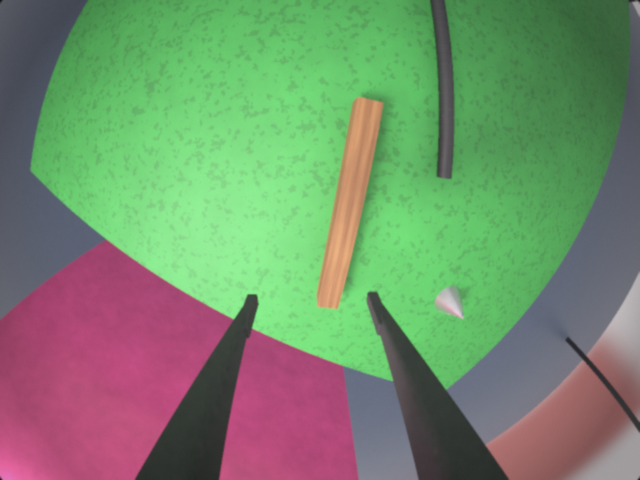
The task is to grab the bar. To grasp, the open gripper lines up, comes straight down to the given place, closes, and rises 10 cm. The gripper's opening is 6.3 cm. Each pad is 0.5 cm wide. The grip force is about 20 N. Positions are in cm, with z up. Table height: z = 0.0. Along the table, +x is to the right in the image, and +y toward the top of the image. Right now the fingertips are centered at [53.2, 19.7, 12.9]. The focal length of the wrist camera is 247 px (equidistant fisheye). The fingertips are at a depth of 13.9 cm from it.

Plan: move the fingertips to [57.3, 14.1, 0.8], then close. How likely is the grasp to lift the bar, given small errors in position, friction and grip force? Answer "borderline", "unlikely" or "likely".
borderline

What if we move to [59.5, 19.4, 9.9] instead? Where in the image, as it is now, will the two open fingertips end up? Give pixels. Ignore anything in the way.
[356, 276] and [437, 271]

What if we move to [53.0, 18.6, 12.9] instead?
[257, 313] and [361, 311]
